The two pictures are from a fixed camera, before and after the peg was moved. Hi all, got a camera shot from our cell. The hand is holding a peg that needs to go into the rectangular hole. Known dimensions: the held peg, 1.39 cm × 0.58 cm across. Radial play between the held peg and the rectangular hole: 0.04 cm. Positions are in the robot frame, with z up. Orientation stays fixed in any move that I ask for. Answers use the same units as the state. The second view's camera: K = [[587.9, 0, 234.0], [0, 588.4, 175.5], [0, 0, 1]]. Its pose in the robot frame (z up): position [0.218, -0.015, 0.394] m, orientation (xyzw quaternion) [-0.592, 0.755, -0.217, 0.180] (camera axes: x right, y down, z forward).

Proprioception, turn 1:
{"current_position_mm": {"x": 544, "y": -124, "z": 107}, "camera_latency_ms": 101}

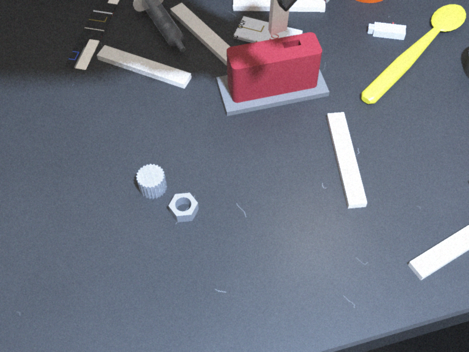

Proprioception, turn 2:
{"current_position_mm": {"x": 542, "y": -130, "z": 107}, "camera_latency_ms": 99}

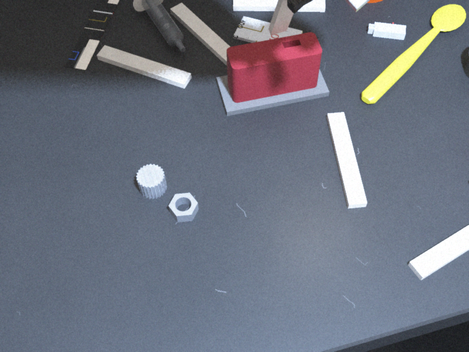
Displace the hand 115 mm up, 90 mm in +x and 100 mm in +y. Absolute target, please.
{"x": 632, "y": -30, "z": 222}
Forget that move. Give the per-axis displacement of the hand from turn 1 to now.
{"x": -2, "y": -6, "z": 0}
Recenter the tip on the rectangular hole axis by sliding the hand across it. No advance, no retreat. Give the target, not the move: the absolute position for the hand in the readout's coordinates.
{"x": 532, "y": -139, "z": 107}
